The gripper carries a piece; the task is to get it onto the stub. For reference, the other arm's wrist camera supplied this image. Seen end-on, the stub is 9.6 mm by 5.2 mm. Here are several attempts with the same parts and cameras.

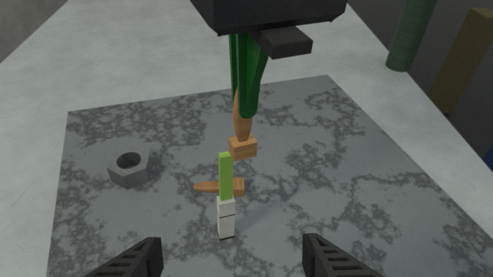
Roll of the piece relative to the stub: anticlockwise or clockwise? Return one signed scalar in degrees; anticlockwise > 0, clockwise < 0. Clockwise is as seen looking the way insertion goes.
5

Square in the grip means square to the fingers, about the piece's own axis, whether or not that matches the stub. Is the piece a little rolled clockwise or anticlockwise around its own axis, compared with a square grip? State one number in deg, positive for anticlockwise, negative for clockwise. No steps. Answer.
0

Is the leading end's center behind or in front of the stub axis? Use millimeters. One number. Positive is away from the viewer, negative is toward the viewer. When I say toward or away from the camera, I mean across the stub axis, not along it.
-6.9
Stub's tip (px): (225, 152)
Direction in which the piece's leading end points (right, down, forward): [-0.01, 0.82, 0.57]

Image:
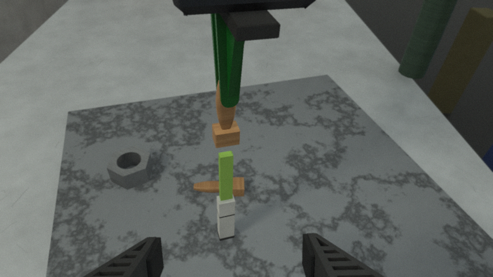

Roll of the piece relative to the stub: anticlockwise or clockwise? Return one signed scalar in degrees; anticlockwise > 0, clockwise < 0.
0

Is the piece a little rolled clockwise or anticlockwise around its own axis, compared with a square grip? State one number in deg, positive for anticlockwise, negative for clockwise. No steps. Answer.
0

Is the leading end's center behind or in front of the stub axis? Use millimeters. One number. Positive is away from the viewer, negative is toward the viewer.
0.0
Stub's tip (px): (225, 152)
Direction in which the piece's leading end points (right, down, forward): [-0.04, 0.76, 0.65]

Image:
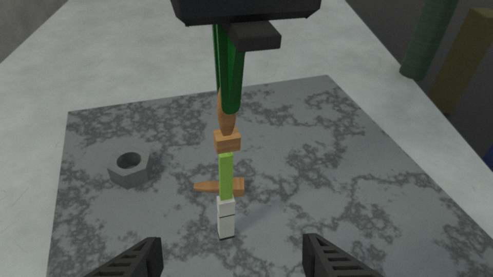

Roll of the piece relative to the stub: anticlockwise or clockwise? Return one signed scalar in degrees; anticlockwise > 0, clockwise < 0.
0

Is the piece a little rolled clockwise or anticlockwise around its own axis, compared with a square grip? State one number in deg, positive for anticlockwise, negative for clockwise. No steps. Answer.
0

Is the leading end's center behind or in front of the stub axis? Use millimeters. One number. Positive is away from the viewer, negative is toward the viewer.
-2.3
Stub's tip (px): (225, 152)
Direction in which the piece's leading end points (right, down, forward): [-0.04, 0.76, 0.65]

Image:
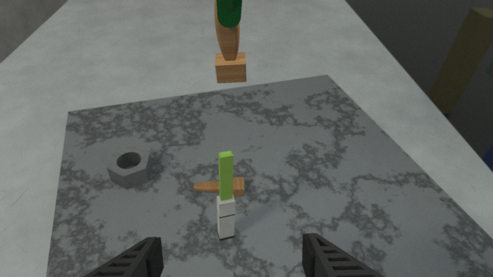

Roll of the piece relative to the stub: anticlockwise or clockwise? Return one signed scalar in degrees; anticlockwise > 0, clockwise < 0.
-15

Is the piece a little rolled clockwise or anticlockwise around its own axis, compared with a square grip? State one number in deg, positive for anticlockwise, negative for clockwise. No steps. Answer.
0

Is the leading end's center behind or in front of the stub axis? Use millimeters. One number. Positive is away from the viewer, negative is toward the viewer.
-3.8
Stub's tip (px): (225, 152)
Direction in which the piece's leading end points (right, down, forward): [0.04, 0.70, 0.71]

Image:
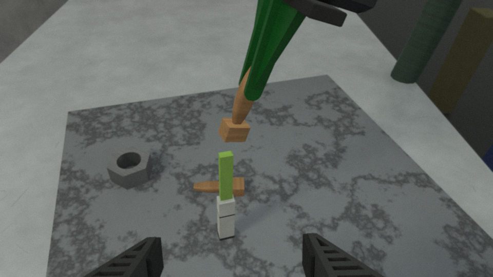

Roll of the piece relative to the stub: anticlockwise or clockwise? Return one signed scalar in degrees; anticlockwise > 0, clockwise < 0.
10

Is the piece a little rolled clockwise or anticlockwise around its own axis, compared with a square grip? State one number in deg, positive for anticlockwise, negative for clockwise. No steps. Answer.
10

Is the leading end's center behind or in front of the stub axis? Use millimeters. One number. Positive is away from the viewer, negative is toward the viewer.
1.1
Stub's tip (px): (225, 152)
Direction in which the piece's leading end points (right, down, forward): [-0.30, 0.82, 0.49]

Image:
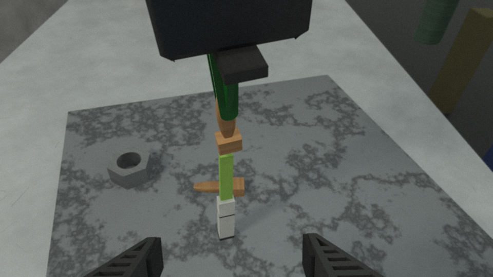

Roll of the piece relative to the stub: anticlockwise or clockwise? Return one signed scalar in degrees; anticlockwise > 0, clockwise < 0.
0

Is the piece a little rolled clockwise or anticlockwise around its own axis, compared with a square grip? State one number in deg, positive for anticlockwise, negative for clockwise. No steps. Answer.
0

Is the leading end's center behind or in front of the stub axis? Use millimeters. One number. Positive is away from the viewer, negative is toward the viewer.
0.4
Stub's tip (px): (225, 152)
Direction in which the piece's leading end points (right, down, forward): [0.03, 0.66, 0.75]
